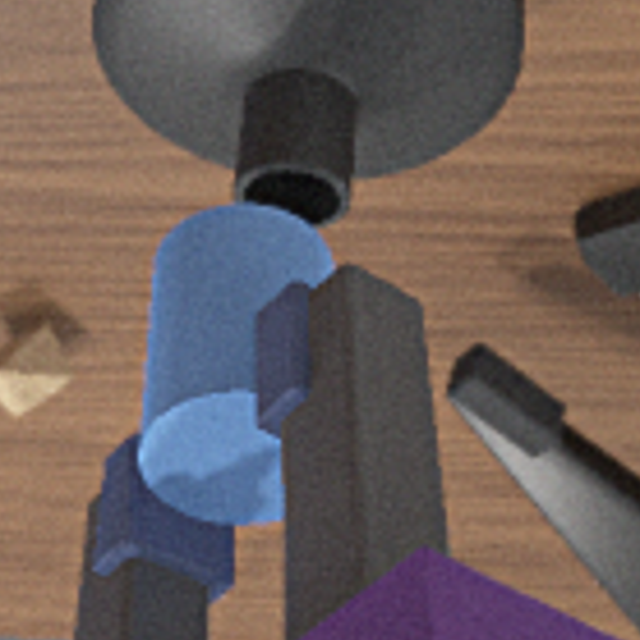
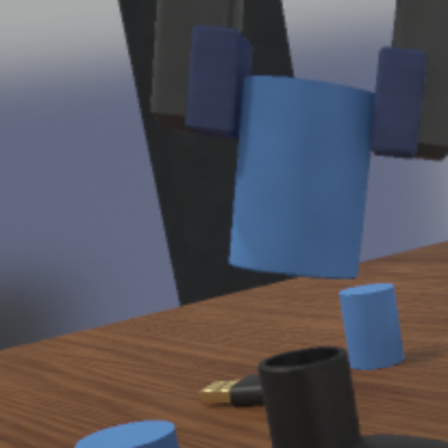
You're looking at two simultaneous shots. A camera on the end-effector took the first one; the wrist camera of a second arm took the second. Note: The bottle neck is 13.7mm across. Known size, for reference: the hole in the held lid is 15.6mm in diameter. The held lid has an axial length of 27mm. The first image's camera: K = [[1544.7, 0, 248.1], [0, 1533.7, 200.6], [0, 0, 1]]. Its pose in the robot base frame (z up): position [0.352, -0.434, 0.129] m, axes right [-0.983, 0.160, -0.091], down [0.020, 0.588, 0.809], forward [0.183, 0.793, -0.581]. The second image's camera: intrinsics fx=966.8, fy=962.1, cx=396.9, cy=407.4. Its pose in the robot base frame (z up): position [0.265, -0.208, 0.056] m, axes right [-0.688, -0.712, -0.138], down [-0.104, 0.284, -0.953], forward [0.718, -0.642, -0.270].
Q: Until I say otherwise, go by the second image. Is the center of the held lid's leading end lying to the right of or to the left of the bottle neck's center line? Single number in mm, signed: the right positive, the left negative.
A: 1
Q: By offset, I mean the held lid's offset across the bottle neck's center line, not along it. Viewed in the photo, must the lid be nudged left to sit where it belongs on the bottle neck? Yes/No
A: Yes
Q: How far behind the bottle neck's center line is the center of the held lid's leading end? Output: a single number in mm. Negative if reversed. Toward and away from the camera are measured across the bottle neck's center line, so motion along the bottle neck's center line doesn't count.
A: 5
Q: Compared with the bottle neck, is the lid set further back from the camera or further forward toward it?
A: Further back
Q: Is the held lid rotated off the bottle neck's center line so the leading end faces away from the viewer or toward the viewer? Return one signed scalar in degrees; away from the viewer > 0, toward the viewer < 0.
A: -2
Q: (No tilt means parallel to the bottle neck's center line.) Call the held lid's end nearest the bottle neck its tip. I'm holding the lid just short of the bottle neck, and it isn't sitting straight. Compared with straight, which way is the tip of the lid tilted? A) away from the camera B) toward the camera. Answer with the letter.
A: B
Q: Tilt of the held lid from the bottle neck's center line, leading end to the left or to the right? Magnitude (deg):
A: 15° left
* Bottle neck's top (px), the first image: (291, 199)
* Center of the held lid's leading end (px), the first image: (243, 269)
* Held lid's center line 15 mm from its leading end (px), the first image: (242, 370)
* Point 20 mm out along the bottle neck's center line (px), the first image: (277, 349)
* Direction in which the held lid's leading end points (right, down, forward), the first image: [0.01, -0.65, 0.76]
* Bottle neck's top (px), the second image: (302, 357)
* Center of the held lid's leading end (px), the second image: (294, 271)
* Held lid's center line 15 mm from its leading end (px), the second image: (303, 170)
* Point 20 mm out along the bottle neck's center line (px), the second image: (279, 223)
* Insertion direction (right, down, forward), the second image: [0.14, 0.95, 0.27]
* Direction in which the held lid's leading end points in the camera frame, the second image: [-0.11, 0.97, 0.20]
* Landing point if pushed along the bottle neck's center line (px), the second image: (307, 349)
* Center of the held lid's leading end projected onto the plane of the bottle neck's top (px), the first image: (253, 179)
